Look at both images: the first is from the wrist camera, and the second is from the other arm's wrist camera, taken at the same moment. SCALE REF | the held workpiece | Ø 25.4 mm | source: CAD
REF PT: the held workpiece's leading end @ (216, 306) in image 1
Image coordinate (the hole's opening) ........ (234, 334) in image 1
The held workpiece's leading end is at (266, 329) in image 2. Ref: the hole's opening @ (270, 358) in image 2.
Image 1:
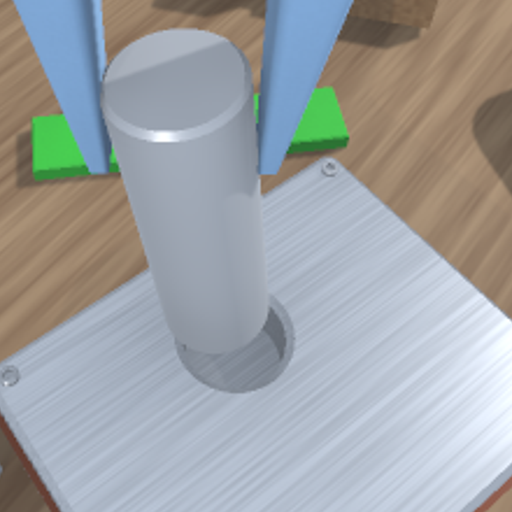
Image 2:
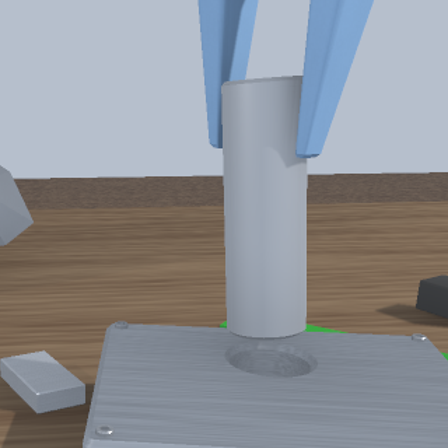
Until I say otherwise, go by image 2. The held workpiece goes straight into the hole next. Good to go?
No. Swing the held workpiece's top 6° to the right and 3° toward the viewer, pivoting on its lower end. Shift the held workpiece 2.3 mm to the right and 5.3 mm toward the viewer. Then guide it straight in.

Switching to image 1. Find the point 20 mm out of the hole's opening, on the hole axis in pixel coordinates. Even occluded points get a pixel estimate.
(238, 296)

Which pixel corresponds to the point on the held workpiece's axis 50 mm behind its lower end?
(193, 183)

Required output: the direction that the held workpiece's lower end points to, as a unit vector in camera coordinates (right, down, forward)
[0.13, 0.61, 0.79]

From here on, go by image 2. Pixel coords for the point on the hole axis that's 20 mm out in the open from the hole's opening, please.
(276, 300)

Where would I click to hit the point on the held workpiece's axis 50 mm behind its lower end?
(264, 176)

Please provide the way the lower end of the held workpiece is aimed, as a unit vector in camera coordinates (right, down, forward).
[0.07, 0.96, 0.26]

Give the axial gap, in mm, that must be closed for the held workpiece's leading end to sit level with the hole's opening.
7.9 mm

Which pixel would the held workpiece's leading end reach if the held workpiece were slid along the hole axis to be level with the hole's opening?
(263, 351)

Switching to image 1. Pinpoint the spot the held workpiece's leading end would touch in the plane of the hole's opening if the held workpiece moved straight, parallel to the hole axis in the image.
(215, 321)

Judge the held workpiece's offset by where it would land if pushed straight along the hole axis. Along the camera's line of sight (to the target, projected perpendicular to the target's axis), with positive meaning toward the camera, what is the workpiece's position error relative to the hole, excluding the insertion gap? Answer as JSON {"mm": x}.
{"mm": -3.2}

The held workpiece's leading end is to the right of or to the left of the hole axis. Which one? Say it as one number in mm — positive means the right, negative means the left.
-4.9

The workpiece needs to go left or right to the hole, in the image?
Right
